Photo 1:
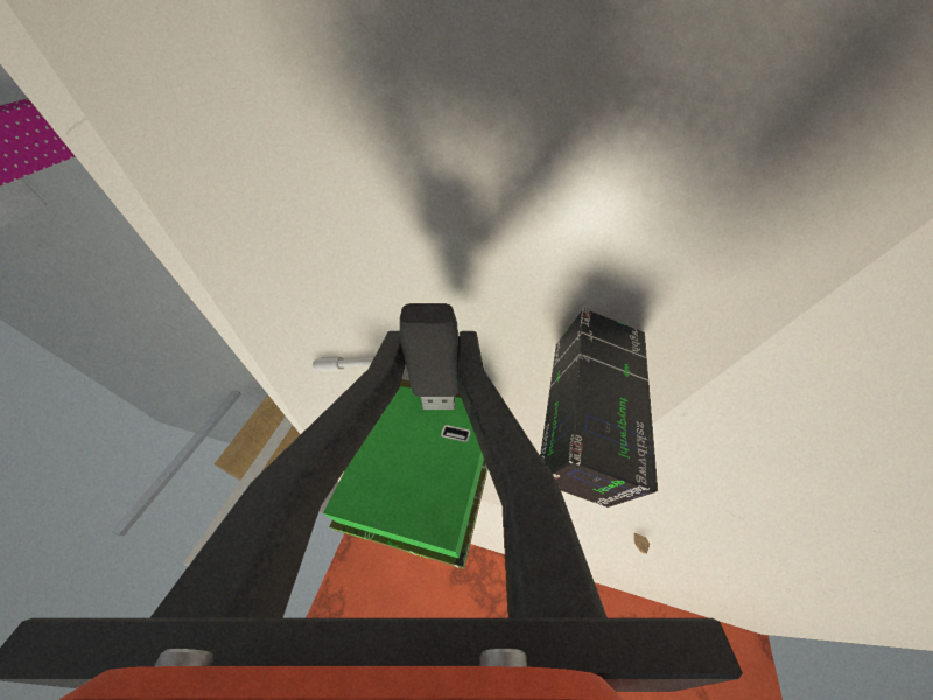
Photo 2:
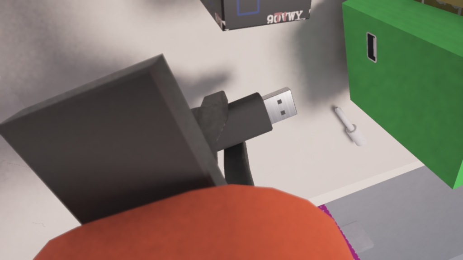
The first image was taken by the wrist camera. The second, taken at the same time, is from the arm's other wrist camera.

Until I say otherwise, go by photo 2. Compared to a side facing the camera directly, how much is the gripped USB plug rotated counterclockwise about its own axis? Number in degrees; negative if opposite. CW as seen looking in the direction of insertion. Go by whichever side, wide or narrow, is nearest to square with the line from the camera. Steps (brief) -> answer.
Across its leading end, its midline runs from [288, 87] to [295, 112]
Square to the camera, that would run from [287, 87] to [297, 113]
So it's rolled about 26° clockwise
=> -26
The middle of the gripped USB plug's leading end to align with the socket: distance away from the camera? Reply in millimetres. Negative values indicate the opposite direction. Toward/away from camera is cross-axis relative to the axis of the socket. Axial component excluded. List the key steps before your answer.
Photo 2: leading end at [292, 100], socket at [371, 47]
Photo 1: leading end at [439, 404], socket at [455, 433]
Let g be the gap along the axis, d the offset away from photo 2's camera, and s the offset downward in photo 2
s ≈ 5.7 mm
In photo 2 it looks 34.2 mm out along the axis: 0.88 g + 0.48 d - 0.01 s = 34.2
In photo 1 it looks 12.0 mm out along the axis: 0.46 g + 0.87 d - 0.19 s = 12.0
Solving: g = 43.2 mm, d = -7.8 mm
=> 7.8
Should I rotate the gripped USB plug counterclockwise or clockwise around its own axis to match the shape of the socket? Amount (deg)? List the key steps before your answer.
Across its leading end, its midline runs from [288, 87] to [295, 112]
Matched to the socket, that would run from [290, 89] to [294, 110]
So it's rolled about 15° counterclockwise
=> 15 deg clockwise
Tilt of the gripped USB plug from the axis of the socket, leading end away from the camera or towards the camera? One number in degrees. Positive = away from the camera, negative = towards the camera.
-1
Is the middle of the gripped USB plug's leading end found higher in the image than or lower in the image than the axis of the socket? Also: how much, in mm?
5.7 mm lower
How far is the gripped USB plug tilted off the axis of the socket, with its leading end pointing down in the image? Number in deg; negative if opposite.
4
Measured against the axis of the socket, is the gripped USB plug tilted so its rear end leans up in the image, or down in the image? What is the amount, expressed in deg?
4 deg up
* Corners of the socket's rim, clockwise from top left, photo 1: [445, 426], [469, 431], [466, 440], [442, 435]
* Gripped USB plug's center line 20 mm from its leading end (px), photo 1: [434, 371]
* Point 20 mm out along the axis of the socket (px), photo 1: [451, 413]
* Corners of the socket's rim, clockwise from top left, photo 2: [367, 32], [375, 36], [375, 61], [368, 57]
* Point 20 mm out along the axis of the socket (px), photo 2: [330, 67]
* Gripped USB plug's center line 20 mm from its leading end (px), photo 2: [248, 117]
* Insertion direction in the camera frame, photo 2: [0.90, -0.44, -0.02]
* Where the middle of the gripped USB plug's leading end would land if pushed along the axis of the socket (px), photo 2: [386, 54]
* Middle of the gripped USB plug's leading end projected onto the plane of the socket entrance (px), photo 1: [451, 451]
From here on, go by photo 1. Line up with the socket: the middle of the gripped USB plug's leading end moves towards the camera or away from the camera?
Away
